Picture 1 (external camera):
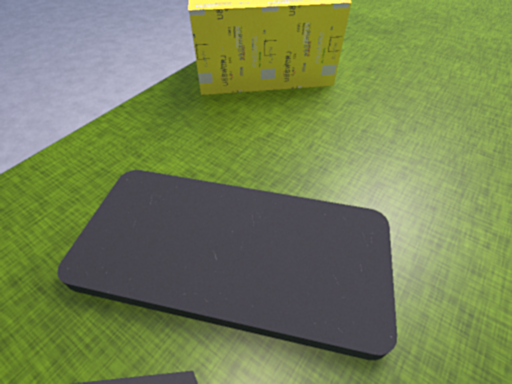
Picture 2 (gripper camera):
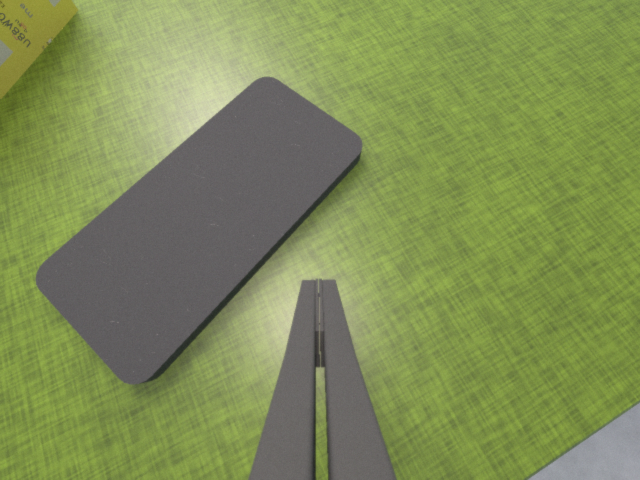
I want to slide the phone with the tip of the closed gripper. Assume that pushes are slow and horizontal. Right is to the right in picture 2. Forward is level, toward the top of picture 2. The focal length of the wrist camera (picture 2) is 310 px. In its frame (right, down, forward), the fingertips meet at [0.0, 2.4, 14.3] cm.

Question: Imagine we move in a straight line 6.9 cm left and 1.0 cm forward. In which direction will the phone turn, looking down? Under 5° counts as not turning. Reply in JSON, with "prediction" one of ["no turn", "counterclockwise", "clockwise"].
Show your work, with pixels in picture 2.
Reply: The push goes from [318, 292] to [171, 270].
In picture 2, it goes mostly left.
The center of mass is at [214, 208].
The push's line passes below the center of mass.
Pushing left, below the center of mass, turns it clockwise.
Answer: {"prediction": "clockwise"}

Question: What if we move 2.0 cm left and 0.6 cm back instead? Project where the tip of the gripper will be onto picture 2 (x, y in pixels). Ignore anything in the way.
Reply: [274, 305]
